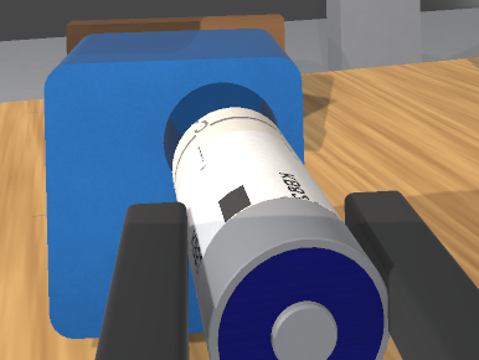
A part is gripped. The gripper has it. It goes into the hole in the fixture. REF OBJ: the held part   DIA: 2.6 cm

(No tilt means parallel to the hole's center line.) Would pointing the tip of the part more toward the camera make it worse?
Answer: Yes
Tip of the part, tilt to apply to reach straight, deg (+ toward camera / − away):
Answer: -4.6°
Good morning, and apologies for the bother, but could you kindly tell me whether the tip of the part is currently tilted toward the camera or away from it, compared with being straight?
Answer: Toward
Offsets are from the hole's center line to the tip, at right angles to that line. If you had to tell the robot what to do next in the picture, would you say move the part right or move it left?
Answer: I'd say move it left.
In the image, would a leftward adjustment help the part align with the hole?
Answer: Yes
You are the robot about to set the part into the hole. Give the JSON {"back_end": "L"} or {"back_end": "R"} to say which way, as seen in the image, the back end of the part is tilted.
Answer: {"back_end": "R"}
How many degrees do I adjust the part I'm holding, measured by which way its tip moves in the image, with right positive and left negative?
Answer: 6.1°
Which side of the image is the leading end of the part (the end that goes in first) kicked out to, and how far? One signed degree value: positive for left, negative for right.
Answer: 6.1°
